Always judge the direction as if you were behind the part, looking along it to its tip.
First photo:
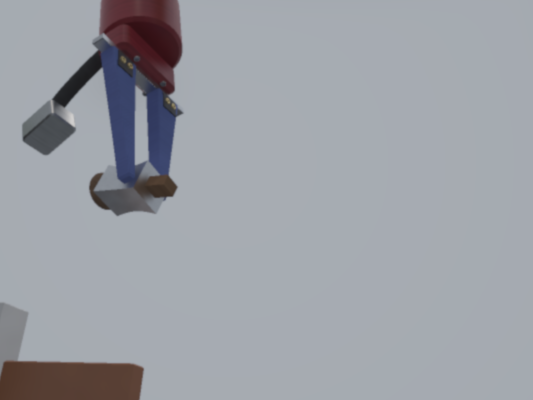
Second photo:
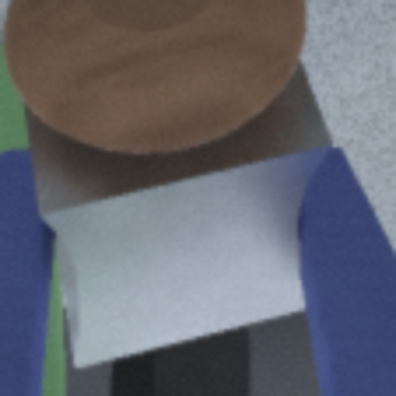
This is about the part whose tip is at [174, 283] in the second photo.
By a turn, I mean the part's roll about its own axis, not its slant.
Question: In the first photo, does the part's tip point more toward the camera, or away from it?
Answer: Toward
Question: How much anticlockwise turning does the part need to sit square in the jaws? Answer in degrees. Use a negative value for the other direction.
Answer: -12.1
